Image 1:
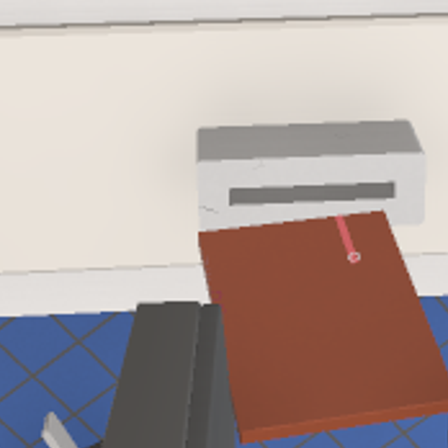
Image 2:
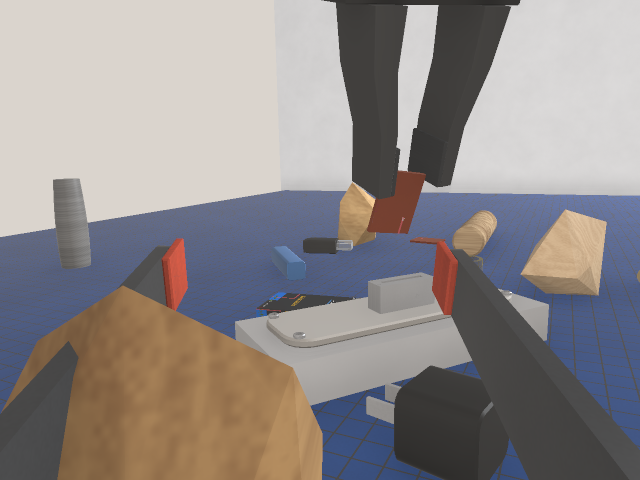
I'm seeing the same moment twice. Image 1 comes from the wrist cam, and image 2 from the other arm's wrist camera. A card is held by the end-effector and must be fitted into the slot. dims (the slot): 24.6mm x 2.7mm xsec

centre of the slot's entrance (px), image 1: [312, 193]
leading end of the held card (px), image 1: [291, 226]
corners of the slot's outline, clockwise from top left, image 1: [228, 188], [395, 181], [394, 198], [229, 205]
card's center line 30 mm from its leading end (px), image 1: [346, 408]
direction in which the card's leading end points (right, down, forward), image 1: [-0.22, -0.63, 0.75]
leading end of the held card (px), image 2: [387, 232]
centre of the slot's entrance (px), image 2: [401, 279]
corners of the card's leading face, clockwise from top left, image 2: [366, 230], [405, 232], [407, 233], [368, 232]
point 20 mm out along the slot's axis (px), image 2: [402, 240]
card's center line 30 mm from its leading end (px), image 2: [404, 175]
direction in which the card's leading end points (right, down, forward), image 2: [-0.22, 0.91, 0.36]
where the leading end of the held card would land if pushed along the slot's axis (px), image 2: [387, 277]
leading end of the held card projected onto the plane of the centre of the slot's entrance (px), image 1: [281, 156]

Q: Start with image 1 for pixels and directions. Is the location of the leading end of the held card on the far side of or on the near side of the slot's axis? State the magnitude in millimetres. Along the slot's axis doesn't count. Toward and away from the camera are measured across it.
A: near side, 6.7 mm

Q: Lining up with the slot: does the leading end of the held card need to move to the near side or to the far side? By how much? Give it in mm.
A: far side, 6.7 mm

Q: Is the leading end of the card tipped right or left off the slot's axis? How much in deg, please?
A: left, 5°

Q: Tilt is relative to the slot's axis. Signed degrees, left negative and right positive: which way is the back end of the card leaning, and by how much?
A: +5°

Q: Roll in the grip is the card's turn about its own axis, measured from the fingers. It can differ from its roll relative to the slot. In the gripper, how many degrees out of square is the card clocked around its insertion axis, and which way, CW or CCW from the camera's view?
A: 3° CW

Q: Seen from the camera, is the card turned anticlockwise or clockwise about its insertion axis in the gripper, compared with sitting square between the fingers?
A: Clockwise

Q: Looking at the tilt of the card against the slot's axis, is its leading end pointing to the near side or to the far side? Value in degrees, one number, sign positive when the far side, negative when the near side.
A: -17

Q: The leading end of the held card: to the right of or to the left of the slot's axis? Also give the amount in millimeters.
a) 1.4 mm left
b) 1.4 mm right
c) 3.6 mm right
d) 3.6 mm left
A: d

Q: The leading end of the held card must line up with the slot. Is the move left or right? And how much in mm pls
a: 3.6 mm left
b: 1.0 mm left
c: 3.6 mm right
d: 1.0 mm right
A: c
